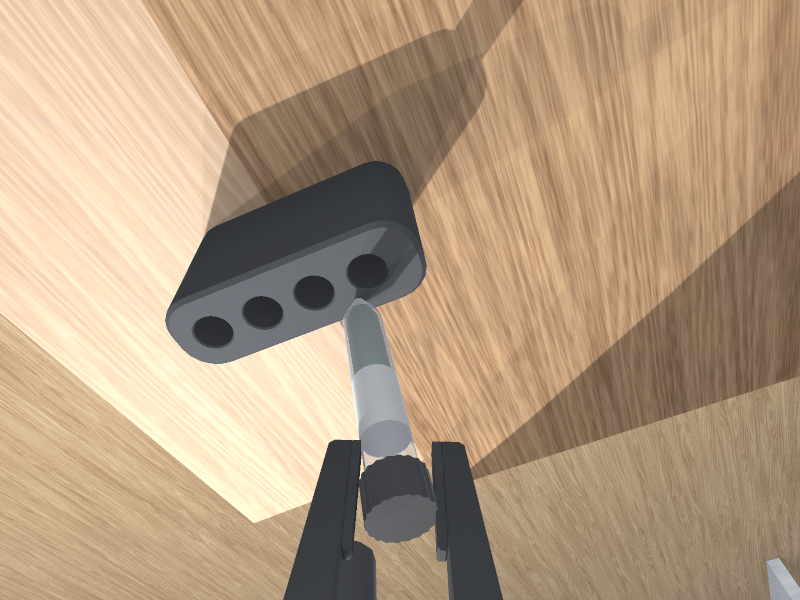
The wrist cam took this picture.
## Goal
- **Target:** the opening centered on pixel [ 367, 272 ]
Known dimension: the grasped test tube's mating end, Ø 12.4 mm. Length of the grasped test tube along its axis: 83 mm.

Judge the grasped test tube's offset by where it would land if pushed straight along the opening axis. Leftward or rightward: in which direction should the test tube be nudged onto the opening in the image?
Rightward
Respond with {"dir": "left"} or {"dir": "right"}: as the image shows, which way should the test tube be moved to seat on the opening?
{"dir": "right"}
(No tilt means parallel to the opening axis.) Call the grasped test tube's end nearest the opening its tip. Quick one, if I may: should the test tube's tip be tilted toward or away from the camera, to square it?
Toward
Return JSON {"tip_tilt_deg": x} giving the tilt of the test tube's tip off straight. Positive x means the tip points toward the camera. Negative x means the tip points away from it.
{"tip_tilt_deg": -2}
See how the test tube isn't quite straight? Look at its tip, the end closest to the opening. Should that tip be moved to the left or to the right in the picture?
Right
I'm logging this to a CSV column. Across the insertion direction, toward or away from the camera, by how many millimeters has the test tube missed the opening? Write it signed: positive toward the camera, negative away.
-11.3
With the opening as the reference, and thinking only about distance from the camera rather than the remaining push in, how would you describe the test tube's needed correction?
Closer to the camera
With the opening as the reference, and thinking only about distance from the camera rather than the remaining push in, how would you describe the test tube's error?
Further from the camera than the target
